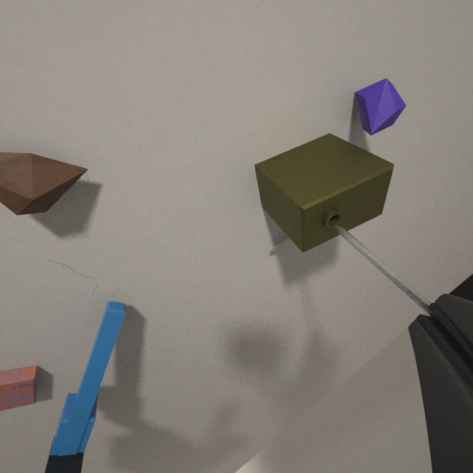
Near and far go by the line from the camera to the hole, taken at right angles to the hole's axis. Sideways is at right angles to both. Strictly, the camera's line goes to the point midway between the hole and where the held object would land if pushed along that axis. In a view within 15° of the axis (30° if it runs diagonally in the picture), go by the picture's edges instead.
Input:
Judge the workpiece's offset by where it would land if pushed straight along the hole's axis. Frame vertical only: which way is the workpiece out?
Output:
Toward the bottom
